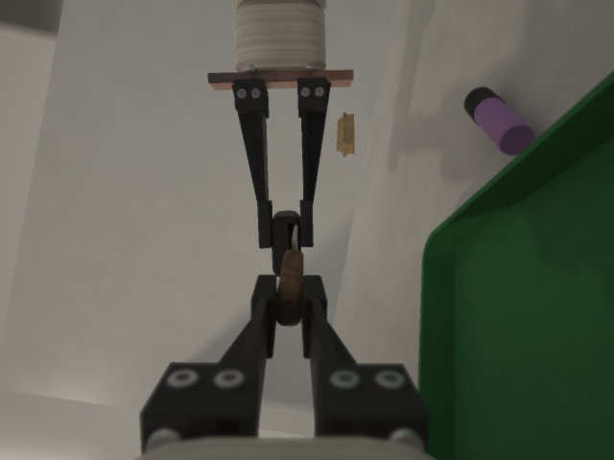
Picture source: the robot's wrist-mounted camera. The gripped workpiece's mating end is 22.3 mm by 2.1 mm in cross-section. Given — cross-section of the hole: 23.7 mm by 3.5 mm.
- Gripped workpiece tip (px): [296, 242]
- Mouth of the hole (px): [291, 242]
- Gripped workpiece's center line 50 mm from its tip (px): [292, 272]
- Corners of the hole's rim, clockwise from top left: [287, 223], [293, 223], [294, 260], [289, 260]
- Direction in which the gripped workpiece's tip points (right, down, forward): [0.01, -0.25, 0.97]
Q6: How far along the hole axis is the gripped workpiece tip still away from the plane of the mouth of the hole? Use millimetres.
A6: Unclear from nearly end-on: probably 0 to 14 mm. A look from the side would settle it.
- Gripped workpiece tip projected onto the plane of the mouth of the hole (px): [296, 240]
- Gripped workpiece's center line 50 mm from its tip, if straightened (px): [295, 267]
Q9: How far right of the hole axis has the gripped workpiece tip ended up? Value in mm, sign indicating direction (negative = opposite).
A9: 3.0
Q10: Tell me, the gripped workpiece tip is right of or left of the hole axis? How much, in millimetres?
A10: Right, 3.0 mm
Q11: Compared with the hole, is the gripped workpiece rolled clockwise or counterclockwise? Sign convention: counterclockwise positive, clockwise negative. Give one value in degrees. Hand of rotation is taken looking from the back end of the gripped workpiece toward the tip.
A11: -1.6
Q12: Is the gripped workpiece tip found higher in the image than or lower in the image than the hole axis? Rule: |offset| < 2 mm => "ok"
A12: ok
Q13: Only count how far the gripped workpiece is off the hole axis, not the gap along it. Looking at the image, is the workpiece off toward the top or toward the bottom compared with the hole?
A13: It's off toward the top of the image.
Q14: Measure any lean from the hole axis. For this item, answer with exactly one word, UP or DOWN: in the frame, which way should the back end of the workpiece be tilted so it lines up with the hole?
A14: UP
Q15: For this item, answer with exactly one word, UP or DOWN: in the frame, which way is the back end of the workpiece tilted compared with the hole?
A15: DOWN
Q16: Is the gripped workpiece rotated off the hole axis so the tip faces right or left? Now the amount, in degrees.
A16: Right, 1.3 degrees
